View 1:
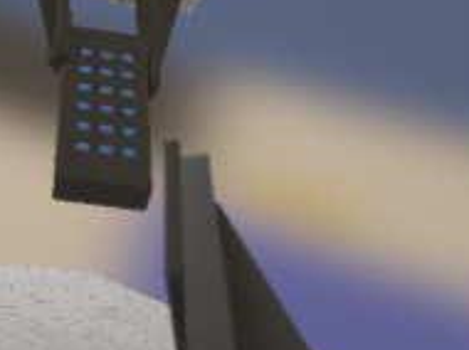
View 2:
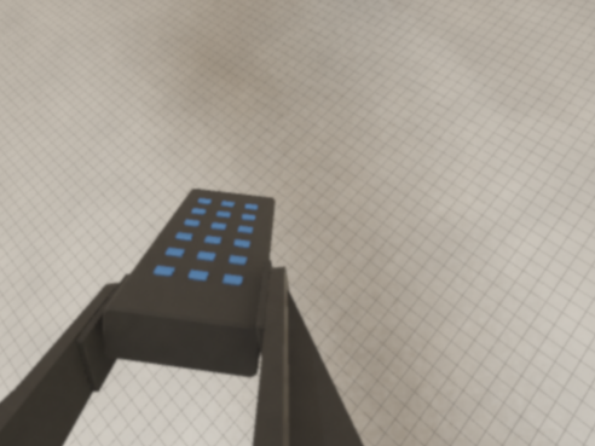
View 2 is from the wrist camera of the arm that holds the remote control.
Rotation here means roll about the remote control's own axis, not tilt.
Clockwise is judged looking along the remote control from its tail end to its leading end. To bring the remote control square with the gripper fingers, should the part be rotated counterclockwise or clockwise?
counterclockwise
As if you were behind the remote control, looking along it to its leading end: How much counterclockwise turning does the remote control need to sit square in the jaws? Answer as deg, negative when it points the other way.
14
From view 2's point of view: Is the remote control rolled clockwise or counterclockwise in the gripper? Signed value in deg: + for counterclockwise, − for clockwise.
-14
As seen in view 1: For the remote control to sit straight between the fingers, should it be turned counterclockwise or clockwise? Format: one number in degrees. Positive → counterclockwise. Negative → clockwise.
-14
